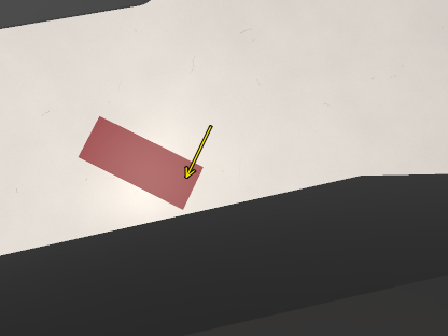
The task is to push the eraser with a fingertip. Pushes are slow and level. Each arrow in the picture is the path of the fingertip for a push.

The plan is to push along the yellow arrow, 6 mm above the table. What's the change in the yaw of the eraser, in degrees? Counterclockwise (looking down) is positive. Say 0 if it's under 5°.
-26
